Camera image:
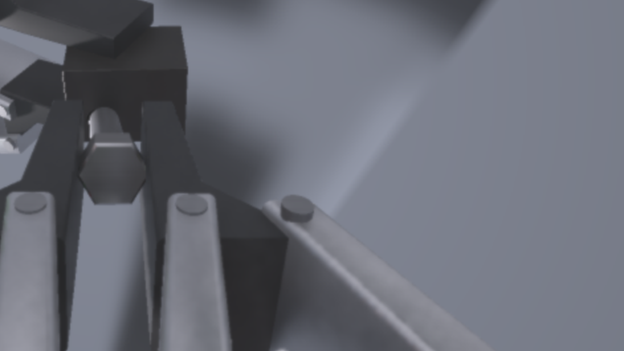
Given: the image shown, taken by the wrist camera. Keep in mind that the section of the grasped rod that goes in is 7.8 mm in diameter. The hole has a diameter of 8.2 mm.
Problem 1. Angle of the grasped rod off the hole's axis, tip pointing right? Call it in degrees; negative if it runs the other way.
-3
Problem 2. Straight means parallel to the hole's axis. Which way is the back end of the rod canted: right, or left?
It's canted right.
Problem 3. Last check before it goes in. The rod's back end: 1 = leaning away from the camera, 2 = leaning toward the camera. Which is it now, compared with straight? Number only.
2
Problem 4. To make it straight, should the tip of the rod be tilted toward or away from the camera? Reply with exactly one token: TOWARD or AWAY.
TOWARD
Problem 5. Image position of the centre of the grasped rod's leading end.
(104, 121)
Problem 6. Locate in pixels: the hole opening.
(101, 120)
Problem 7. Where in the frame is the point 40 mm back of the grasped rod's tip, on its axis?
(112, 165)
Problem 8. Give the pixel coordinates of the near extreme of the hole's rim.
(102, 108)
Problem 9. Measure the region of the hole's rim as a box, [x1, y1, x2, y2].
[86, 108, 116, 131]
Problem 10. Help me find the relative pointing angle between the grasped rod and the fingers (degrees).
15°
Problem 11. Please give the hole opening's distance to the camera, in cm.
14.6 cm
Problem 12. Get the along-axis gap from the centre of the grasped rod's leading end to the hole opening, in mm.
2 mm
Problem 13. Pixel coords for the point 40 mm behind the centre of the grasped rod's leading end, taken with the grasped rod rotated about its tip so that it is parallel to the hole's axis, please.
(97, 243)
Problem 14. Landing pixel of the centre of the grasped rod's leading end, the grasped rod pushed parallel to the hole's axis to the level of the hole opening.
(104, 117)
